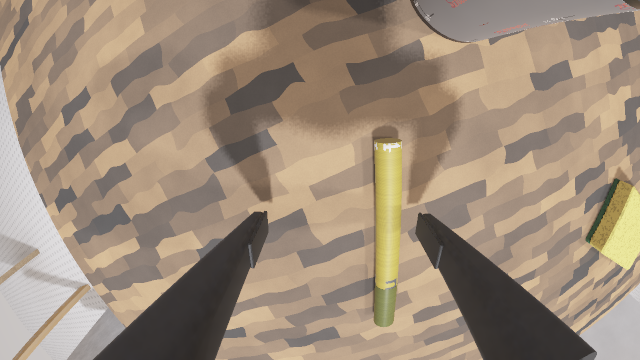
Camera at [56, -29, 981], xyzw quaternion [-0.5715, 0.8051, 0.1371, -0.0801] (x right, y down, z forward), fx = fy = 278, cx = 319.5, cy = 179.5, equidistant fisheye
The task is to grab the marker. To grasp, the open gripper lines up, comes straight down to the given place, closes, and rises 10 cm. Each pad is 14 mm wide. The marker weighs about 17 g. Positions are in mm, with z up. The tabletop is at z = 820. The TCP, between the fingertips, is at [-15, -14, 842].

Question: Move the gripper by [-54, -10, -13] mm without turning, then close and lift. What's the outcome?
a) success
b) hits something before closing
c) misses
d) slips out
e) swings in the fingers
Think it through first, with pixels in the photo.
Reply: Open fingertips: [317, 274] and [436, 271]
Their height above the table: 8 mm
Way in: clear.
The fingers overlap it by 8 mm from their tips.
Width at the pads: 16 mm
Once gripped, the pads press on it about 5° from head-on.
Weight: about 17 g
Center of mass: [387, 247], 23 mm horizontally from the middle of where it's gripped
The pads can hold that.
Answer: a
